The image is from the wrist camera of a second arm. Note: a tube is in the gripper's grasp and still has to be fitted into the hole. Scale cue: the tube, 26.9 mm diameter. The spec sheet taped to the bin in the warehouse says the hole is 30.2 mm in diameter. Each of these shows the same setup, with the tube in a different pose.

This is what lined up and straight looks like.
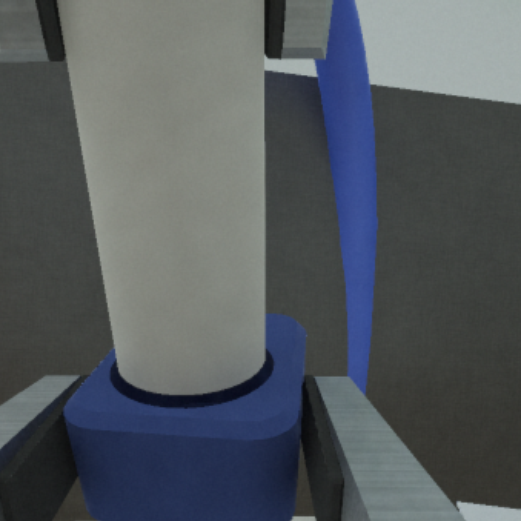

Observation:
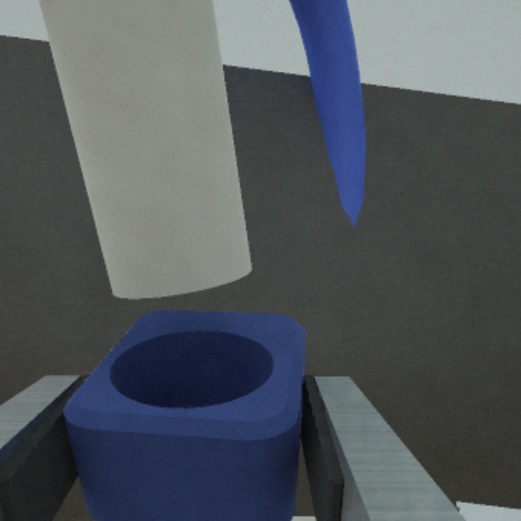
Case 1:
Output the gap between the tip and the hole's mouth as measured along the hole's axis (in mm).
12.6 mm

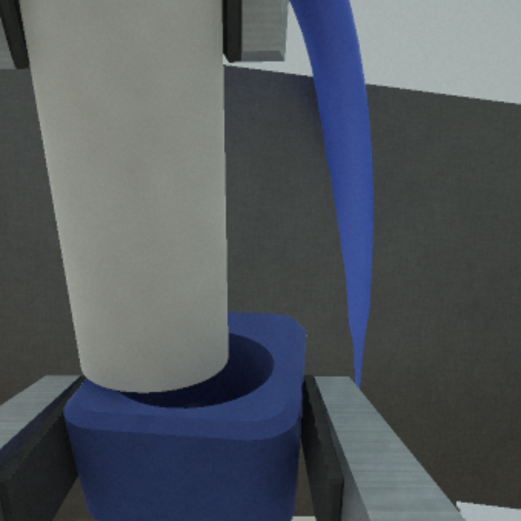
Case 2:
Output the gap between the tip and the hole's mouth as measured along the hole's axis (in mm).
1.0 mm

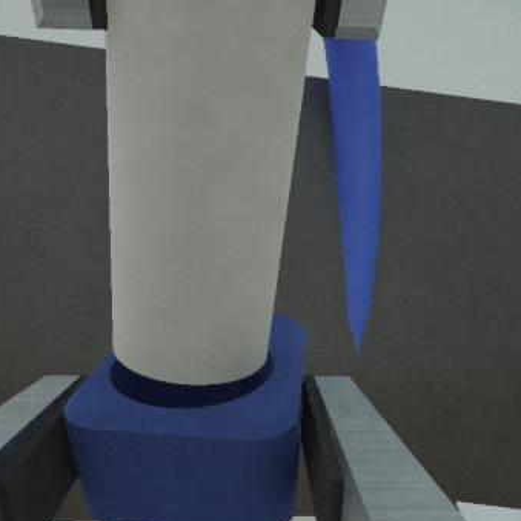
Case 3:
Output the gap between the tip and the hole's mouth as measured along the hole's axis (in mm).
4.5 mm

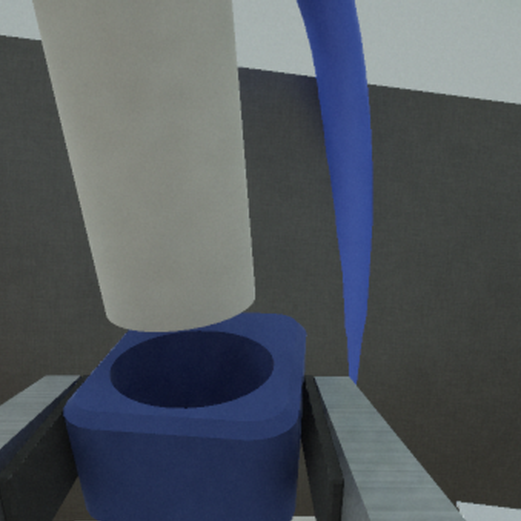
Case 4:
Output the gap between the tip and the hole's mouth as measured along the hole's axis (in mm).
11.0 mm

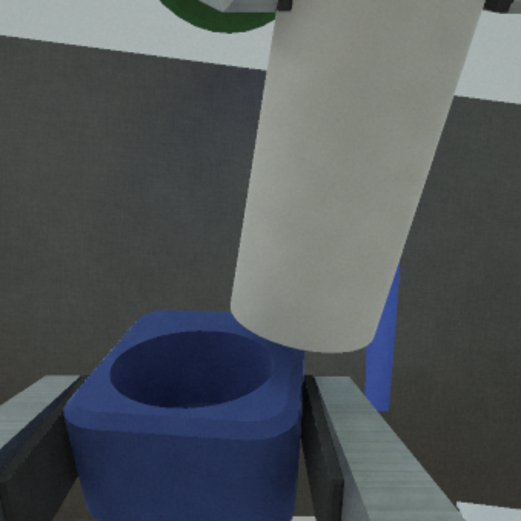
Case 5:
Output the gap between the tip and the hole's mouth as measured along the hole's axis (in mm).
7.6 mm

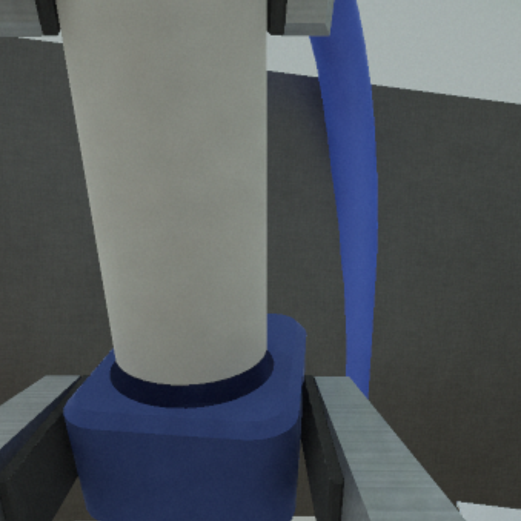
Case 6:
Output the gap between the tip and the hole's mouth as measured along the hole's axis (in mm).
4.1 mm

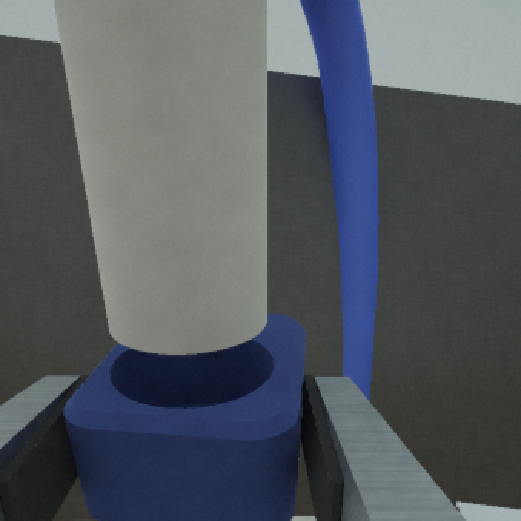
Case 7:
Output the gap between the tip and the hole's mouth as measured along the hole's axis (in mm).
9.9 mm
